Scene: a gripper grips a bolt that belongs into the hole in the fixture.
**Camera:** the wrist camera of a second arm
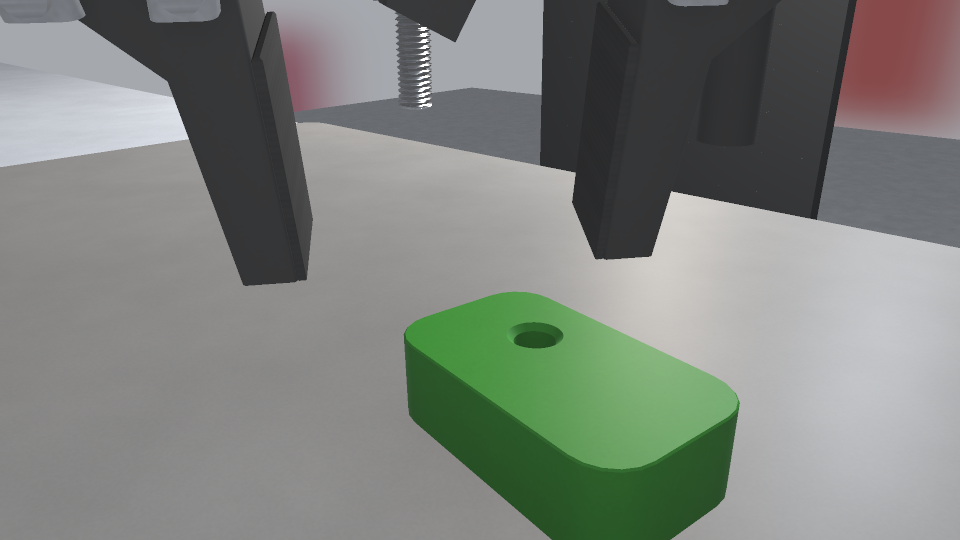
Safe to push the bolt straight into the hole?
No. Tilt the bolt's rear end 5 deg further from the camera, pivoting on its tip. Shift the bolt 25.7 mm to the right and 30.7 mm nearer to the camera. Then push it straight in.
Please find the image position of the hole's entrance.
(534, 334)
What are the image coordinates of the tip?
(415, 106)
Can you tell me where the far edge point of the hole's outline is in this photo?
(533, 325)
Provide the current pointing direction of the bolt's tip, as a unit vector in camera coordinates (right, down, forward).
[-0.01, 0.89, 0.45]
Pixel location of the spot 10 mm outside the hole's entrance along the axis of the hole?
(535, 292)
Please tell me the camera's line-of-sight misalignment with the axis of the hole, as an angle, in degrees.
63 deg
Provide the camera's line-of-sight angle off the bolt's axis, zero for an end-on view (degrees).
77 deg
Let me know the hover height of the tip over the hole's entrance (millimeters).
44.0 mm
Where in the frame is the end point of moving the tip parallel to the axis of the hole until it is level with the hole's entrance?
(423, 281)
